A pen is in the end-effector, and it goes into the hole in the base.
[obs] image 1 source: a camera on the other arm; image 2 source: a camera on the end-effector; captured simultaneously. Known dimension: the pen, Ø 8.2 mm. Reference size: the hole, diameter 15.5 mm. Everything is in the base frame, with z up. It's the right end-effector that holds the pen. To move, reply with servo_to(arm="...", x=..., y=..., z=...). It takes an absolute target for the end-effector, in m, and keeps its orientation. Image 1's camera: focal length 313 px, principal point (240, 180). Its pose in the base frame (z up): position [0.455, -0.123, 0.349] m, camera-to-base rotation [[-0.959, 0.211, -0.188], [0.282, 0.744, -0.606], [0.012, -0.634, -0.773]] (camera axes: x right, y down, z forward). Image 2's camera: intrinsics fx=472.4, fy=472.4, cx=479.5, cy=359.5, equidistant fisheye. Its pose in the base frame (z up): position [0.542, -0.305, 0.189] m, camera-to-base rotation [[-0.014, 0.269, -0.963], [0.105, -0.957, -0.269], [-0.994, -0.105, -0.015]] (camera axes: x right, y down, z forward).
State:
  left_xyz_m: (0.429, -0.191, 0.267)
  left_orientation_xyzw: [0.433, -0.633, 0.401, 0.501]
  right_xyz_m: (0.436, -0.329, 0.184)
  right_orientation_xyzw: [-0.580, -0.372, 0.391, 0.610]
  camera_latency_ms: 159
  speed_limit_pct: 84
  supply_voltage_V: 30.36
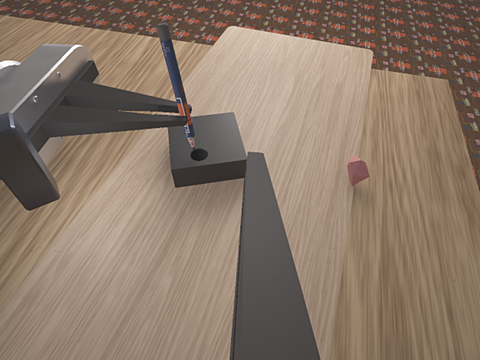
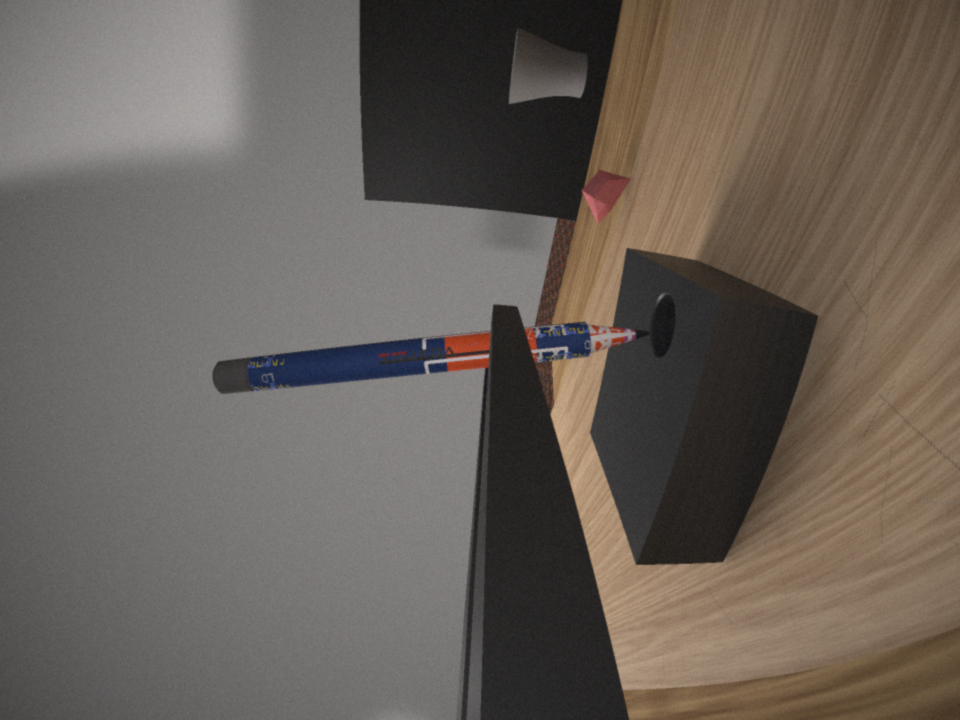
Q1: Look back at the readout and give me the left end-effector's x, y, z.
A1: (0.429, -0.191, 0.267)
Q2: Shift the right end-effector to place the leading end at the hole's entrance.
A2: servo_to(arm="right", x=0.432, y=-0.327, z=0.179)
